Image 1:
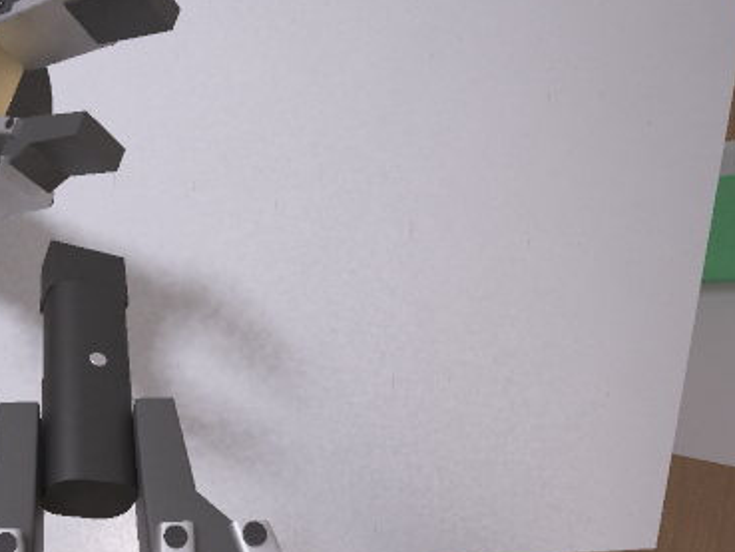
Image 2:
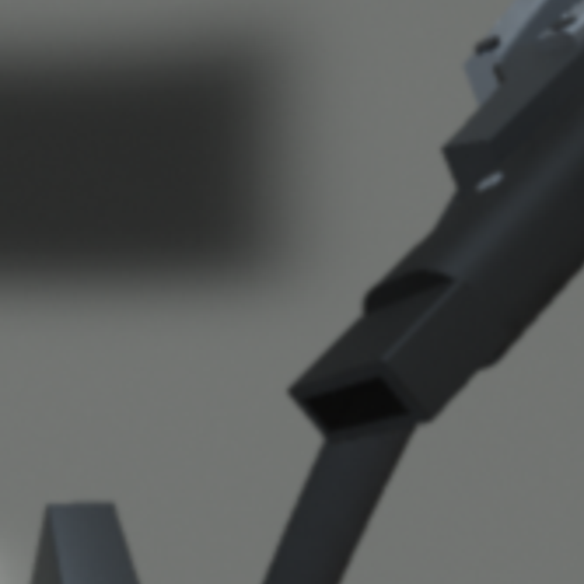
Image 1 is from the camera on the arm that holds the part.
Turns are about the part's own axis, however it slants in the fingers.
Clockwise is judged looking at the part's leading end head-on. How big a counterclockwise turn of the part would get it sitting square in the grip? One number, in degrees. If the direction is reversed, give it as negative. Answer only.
-19
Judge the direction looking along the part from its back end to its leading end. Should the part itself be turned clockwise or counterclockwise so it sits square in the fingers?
Counterclockwise
